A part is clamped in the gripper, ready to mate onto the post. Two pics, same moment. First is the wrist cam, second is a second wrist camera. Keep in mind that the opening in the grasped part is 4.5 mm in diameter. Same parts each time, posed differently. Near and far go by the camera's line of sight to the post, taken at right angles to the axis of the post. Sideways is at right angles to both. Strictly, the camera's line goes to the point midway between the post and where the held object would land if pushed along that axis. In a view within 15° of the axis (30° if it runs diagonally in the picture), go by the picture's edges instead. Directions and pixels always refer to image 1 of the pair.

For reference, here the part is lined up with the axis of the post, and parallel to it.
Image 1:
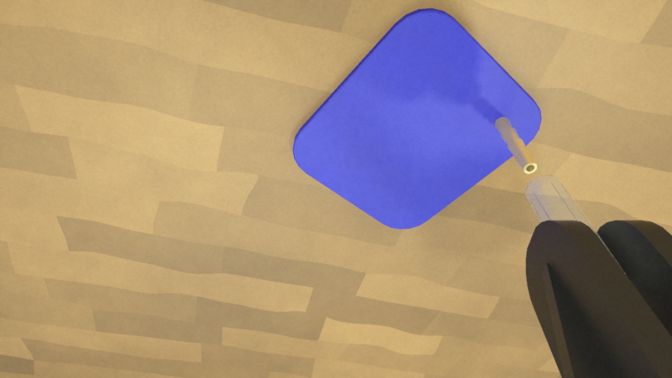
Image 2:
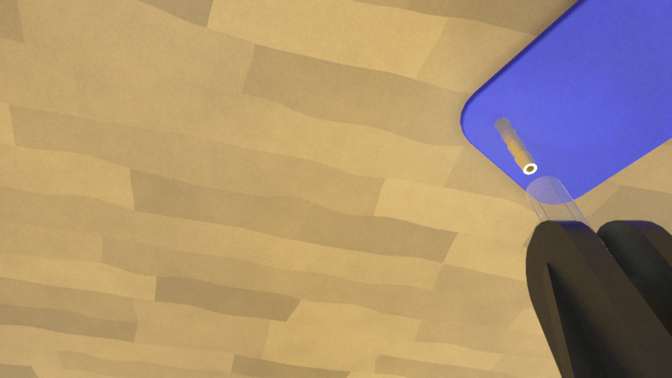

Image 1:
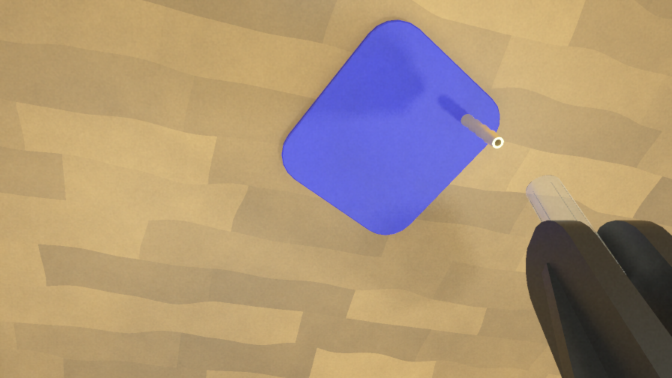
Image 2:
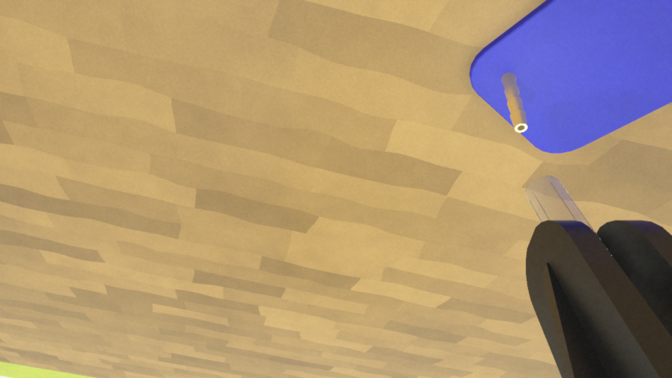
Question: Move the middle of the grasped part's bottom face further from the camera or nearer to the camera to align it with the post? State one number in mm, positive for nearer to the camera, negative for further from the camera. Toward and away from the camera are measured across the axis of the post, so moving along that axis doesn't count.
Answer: 2
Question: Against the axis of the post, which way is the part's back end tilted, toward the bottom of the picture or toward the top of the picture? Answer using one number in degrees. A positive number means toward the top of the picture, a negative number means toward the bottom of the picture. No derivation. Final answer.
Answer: -14
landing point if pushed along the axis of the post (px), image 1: (496, 152)
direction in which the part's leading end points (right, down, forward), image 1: [0.00, -0.62, 0.79]
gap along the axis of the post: 24 mm

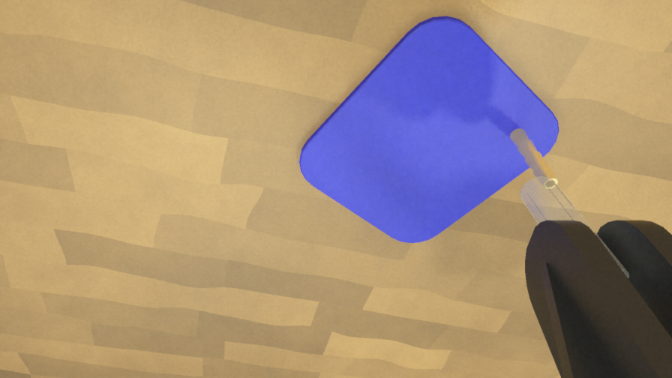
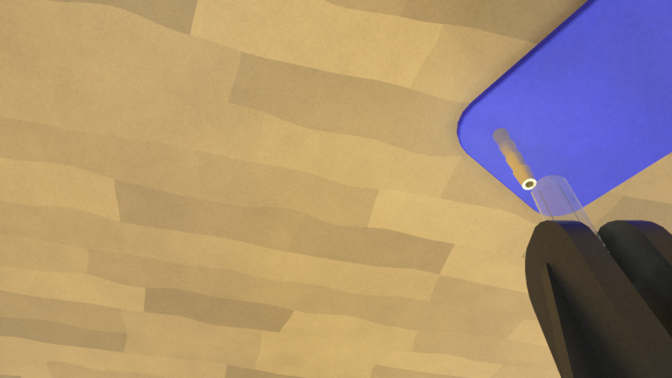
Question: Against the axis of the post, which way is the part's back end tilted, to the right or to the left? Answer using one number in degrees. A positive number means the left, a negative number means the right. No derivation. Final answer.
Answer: -3
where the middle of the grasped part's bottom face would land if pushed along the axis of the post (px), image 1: (533, 184)
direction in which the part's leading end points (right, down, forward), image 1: [-0.06, -0.60, 0.80]
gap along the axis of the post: 2 mm

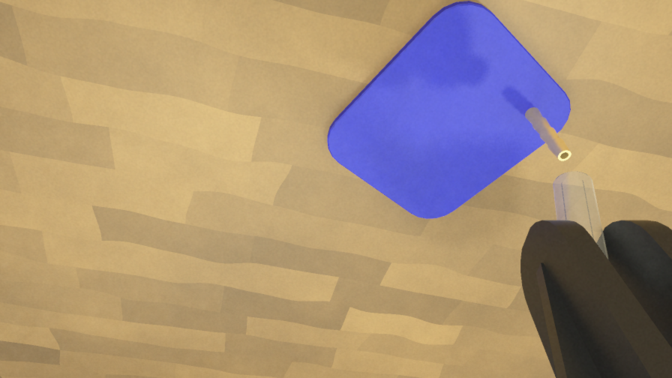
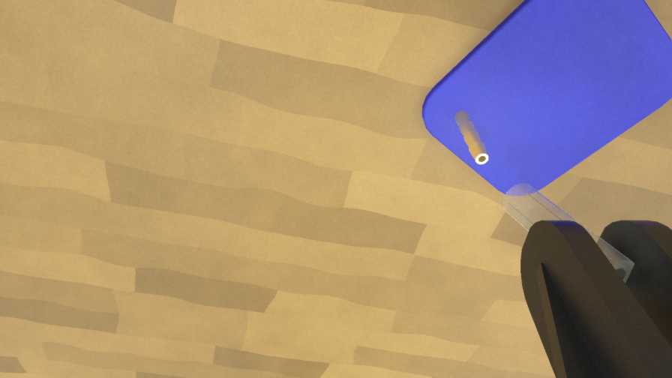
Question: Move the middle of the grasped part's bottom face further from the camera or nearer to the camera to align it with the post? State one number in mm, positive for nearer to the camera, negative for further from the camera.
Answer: -4
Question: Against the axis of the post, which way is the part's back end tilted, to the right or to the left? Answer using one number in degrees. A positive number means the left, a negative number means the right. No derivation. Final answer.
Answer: 16
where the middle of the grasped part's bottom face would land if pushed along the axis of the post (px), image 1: (548, 150)
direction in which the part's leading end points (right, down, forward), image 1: [0.28, -0.68, 0.68]
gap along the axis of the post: 14 mm
